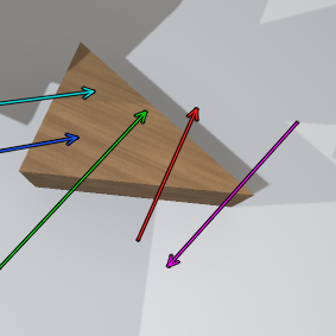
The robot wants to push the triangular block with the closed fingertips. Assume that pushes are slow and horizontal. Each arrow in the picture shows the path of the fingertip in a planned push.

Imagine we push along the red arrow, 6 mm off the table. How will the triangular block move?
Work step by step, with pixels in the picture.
The push goes from (138, 240) to (196, 109).
In the picture, it goes mostly up.
The center of mass is at (117, 146). Projected to the push's height, it's at (117, 153).
The push's line passes right of the center of mass.
Pushing up, right of the center of mass, turns it counterclockwise.
Answer: It slides, and turns counterclockwise by about 55° (seen from above).
